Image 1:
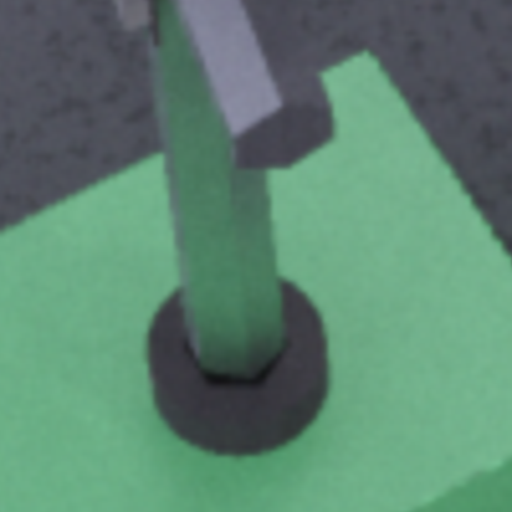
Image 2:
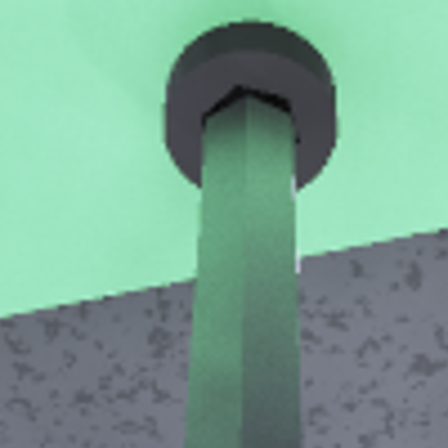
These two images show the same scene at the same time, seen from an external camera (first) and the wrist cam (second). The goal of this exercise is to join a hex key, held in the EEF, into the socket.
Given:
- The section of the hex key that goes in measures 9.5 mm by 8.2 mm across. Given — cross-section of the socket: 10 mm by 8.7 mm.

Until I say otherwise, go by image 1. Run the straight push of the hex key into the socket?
No. Twist the hex key 11° counterclockwise, as seen from its rear end. Then push it straight in.
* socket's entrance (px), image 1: (236, 345)
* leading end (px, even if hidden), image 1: (236, 339)
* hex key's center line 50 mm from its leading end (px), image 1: (201, 49)
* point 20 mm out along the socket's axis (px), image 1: (223, 236)
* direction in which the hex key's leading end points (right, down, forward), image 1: [0.00, 0.44, 0.90]
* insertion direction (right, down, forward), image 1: [0.00, 0.44, 0.90]
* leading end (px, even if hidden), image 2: (250, 135)
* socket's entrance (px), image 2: (250, 129)
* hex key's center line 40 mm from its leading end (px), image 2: (246, 407)
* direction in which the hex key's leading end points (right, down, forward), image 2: [-0.01, -0.56, 0.83]
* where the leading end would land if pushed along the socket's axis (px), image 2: (250, 129)
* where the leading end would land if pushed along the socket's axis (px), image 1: (236, 345)
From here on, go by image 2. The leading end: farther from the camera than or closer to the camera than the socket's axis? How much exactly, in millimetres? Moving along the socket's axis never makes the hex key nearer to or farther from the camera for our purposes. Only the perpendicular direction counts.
0.0 mm
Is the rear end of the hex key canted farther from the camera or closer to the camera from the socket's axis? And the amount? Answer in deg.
0°
